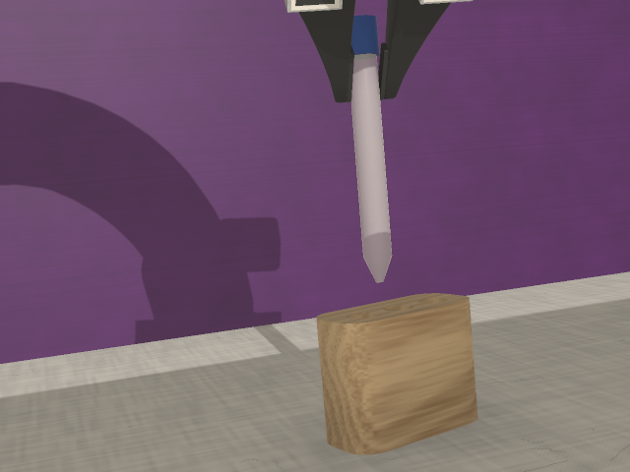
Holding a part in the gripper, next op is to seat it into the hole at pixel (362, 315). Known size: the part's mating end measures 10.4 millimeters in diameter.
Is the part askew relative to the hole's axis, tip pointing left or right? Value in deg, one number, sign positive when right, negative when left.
0
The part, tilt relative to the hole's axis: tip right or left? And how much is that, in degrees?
0°
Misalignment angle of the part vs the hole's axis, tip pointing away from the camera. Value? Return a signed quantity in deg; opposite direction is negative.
-2
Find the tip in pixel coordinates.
[379, 282]
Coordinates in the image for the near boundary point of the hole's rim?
[362, 318]
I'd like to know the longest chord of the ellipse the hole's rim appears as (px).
32
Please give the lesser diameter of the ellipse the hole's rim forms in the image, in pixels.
6
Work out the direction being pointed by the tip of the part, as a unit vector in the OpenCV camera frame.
[0.08, 1.00, 0.05]
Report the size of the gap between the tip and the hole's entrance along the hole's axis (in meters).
0.0118
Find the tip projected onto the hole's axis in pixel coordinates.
[359, 283]
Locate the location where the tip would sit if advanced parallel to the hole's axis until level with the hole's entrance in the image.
[382, 314]
